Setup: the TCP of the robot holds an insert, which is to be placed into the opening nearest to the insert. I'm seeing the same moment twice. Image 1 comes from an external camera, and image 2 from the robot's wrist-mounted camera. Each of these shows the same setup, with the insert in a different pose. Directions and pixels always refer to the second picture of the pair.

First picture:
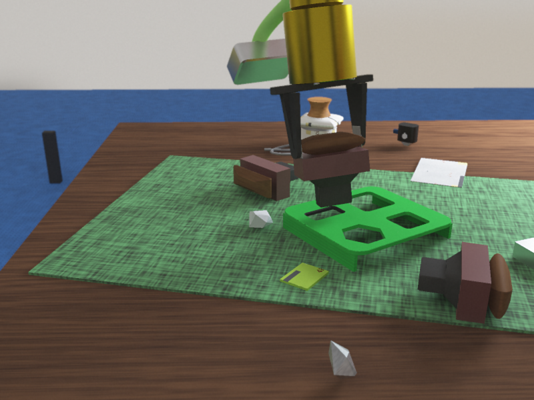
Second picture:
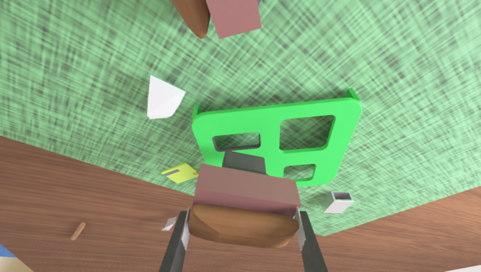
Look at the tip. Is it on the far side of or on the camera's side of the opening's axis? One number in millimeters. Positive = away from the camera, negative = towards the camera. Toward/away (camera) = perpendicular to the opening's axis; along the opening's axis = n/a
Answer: 7
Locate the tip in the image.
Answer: (243, 159)
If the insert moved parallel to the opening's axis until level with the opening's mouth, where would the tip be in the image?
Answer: (242, 148)

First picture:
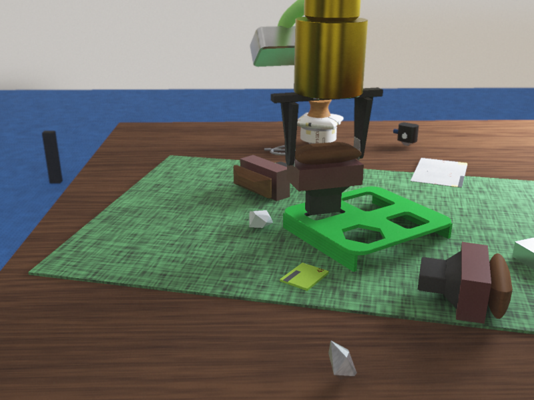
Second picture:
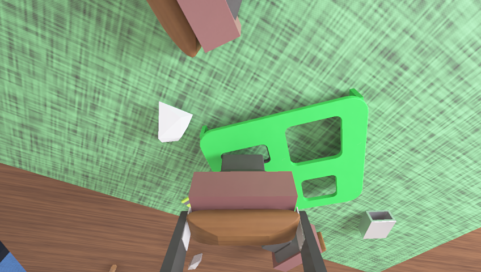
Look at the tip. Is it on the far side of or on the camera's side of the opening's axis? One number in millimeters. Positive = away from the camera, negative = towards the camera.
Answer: 1
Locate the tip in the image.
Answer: (242, 160)
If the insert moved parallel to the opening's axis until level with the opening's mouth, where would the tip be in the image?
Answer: (242, 158)

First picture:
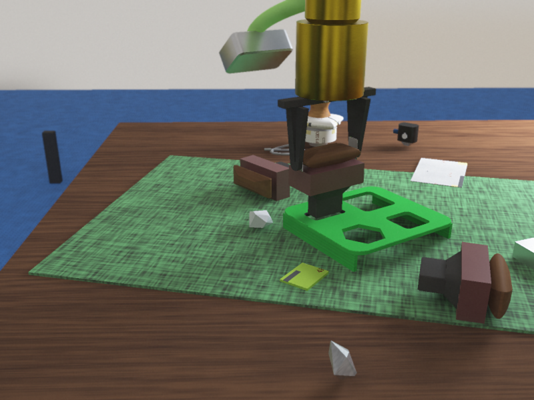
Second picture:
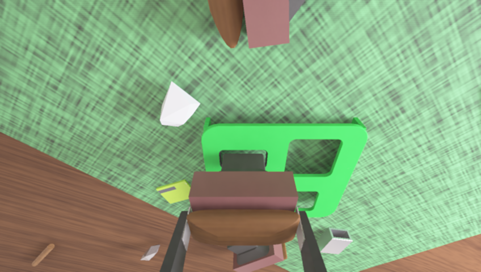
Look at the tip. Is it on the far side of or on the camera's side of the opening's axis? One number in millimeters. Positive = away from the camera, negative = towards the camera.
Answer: 0
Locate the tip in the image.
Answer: (243, 159)
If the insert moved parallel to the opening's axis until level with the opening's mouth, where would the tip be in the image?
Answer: (243, 159)

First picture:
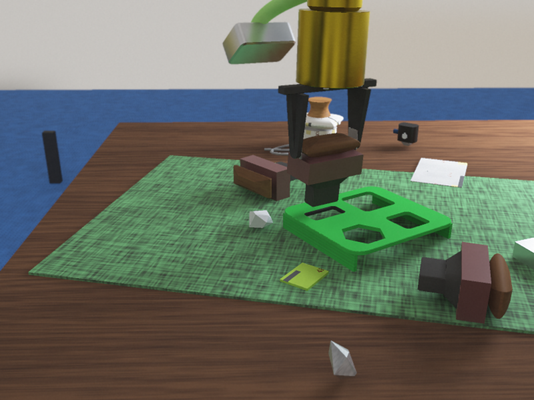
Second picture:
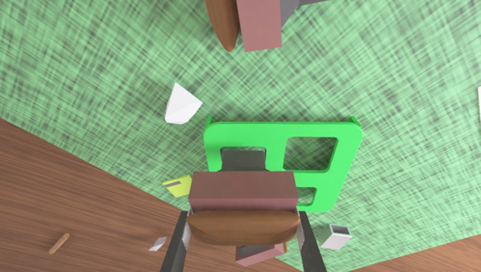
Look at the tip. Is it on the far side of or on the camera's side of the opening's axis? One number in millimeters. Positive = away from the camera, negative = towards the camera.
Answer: -7
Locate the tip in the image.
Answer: (243, 156)
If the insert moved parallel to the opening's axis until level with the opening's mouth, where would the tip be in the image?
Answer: (244, 149)

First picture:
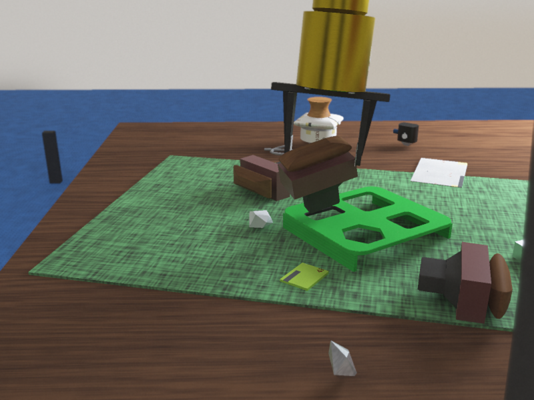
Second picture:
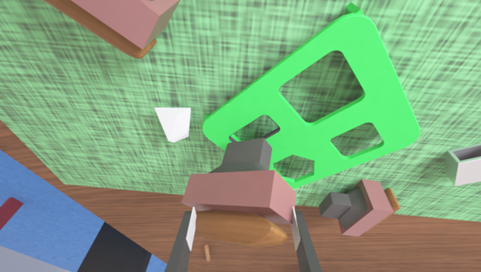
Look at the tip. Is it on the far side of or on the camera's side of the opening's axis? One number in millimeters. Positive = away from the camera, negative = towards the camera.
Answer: 3
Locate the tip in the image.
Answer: (249, 144)
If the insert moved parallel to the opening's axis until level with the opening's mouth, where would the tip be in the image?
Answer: (249, 136)
